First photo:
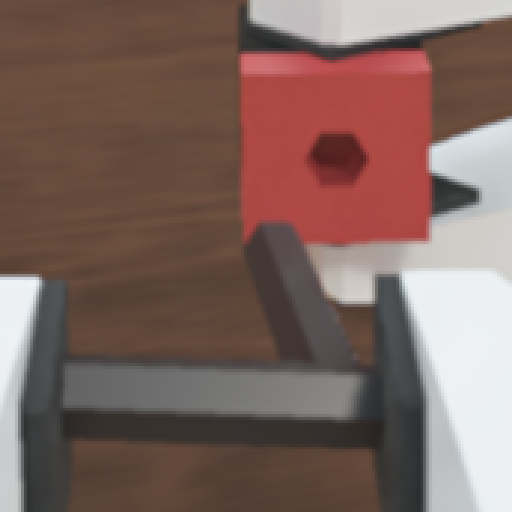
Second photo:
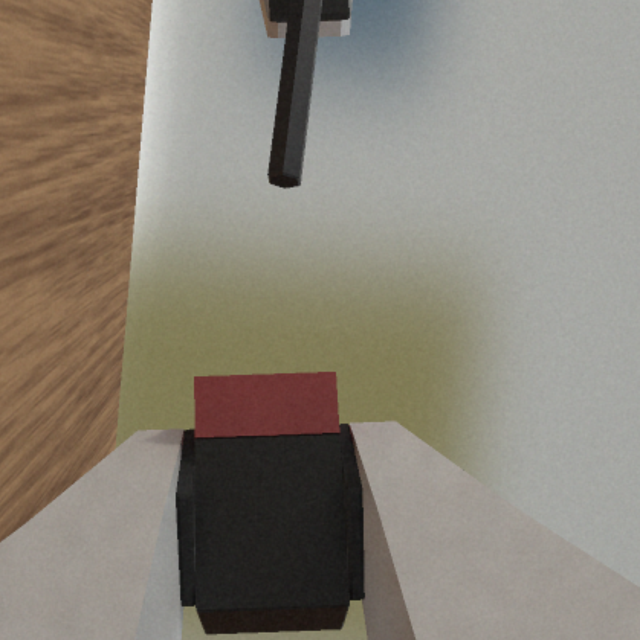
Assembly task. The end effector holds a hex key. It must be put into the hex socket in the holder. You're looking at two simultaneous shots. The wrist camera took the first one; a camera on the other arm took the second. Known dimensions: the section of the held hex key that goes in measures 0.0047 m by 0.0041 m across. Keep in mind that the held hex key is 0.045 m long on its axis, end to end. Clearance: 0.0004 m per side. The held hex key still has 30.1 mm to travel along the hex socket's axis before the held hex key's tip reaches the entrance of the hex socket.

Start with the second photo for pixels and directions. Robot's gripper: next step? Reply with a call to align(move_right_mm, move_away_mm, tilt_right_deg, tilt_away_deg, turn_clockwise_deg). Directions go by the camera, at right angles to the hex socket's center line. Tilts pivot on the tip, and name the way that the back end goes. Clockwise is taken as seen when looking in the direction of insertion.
align(-3.1, -6.1, -9, 3, -4)

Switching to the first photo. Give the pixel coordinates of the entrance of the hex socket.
(336, 159)

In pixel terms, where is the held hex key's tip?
(274, 249)

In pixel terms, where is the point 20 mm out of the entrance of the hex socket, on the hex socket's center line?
(350, 241)

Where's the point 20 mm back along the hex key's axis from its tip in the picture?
(299, 312)

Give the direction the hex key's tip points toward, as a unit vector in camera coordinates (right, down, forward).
[-0.06, -0.07, 1.00]

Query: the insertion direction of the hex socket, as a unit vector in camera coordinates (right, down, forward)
[0.00, -0.22, 0.98]

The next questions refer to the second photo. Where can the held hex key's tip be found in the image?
(284, 181)

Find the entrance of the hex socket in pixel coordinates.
(265, 397)

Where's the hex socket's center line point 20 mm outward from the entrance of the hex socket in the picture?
(260, 234)

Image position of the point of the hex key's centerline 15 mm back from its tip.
(296, 78)

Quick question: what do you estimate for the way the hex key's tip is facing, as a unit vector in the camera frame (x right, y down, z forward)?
[-0.12, 0.92, -0.38]

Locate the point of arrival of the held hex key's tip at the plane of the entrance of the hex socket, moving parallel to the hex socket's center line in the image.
(294, 412)

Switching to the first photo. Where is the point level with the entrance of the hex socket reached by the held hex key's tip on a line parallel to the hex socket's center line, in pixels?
(264, 124)

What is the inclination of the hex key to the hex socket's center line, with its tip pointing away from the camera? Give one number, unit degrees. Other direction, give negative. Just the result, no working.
8

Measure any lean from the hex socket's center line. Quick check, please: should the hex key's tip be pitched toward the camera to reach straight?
Yes
